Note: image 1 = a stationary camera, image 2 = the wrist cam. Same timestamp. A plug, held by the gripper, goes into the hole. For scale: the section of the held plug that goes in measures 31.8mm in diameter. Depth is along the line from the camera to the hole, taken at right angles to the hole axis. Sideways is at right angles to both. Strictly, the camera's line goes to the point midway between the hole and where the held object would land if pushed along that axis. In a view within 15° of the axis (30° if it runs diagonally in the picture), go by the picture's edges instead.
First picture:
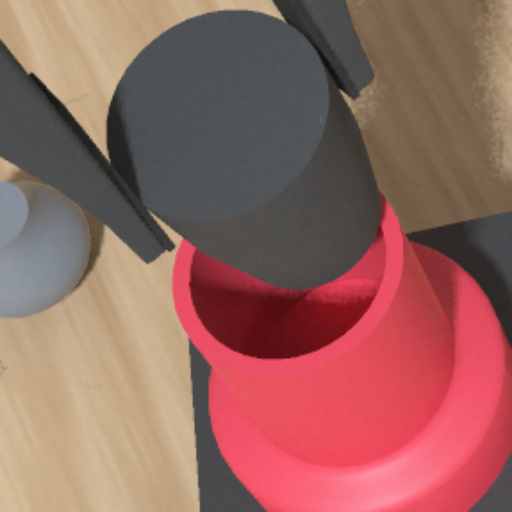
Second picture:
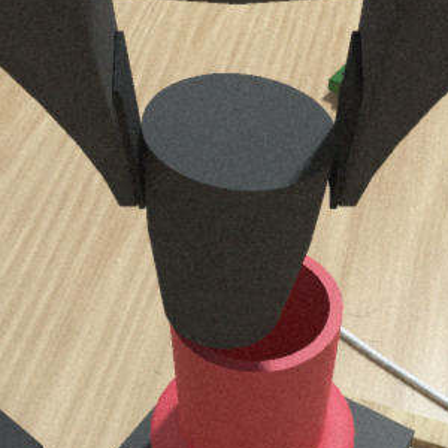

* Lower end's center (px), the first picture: [306, 216]
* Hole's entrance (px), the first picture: [287, 265]
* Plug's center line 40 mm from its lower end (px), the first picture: [224, 121]
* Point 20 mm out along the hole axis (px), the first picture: [254, 213]
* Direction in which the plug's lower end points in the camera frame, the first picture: [0.13, 0.44, 0.89]
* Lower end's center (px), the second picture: [221, 304]
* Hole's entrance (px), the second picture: [255, 303]
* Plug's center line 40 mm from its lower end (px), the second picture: [238, 142]
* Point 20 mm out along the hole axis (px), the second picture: [257, 234]
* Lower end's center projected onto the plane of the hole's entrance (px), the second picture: [222, 313]
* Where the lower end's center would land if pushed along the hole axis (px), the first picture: [311, 224]

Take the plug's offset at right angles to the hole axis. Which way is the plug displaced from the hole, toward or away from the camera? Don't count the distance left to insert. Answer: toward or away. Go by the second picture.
toward

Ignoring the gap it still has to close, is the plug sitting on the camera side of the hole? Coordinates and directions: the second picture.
Yes

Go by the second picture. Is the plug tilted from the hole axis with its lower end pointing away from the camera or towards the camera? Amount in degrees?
Towards, 2 deg

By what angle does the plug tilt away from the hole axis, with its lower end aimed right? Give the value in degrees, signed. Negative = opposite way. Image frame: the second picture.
-5

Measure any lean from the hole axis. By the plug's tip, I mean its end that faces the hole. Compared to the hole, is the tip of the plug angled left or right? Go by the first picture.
Right.
